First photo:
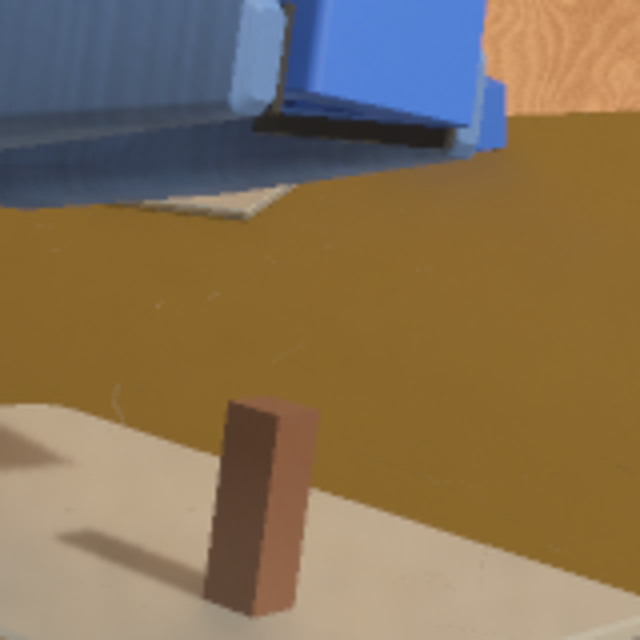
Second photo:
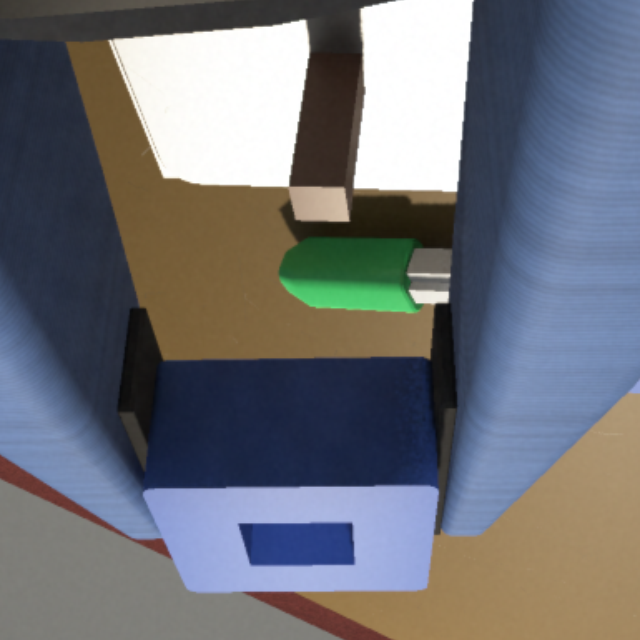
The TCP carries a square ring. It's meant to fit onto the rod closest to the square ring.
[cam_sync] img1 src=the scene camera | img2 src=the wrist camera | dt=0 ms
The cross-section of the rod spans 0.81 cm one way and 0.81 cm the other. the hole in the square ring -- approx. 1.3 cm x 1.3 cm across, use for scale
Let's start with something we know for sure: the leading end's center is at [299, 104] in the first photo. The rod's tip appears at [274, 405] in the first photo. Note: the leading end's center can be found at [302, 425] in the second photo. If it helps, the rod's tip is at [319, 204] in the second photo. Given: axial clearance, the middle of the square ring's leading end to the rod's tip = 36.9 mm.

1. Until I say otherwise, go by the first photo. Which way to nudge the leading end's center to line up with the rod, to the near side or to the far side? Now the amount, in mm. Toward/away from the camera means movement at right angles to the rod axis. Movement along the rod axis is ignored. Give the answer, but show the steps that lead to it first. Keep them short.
The first photo: leading end at [299, 104], rod at [274, 405]
The second photo: leading end at [302, 425], rod at [319, 204]
Let g be the gap along the axis, d the offset away from the first photo's camera, and s the offset to the right in the first photo
s ≈ -1.7 mm
In the first photo it looks 37.0 mm out along the axis: 0.98 g + 0.2 d = 37.0
In the second photo it looks 1.7 mm across the axis (right is positive): 0.65 d + 0.76 s = 1.7
Solving: g = 36.8 mm, d = 4.6 mm
Answer: Near side, 4.6 mm

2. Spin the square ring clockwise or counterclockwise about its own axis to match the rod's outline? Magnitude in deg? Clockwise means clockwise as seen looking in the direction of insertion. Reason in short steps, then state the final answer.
Across its leading end, its midline runs from [208, 97] to [398, 112]
Matched to the rod, that would run from [203, 96] to [403, 113]
So it's rolled about 4° clockwise
Answer: Counterclockwise, 4°

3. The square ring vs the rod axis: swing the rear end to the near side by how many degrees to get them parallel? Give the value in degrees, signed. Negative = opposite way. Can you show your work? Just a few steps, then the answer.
If it were straight, the square ring would be seen about 86° from end-on
It's seen about 94° from end-on
Its rear end leans 94 - 86 = 8° to the far side, so its leading end points to the near side
Answer: 8

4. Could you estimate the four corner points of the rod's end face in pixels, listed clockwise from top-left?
[228, 400], [269, 395], [320, 410], [279, 416]

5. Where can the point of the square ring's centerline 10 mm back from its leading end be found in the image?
[310, 25]

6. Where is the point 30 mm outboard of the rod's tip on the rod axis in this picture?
[305, 164]

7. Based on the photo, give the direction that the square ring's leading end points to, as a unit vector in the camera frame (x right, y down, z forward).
[-0.13, 0.99, -0.10]

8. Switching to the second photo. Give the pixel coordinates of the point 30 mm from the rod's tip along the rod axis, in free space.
[293, 389]

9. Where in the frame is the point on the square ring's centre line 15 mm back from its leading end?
[299, 535]

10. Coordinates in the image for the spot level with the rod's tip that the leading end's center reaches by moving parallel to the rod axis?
[333, 187]

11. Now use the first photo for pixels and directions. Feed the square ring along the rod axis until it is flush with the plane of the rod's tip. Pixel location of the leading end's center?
[261, 396]
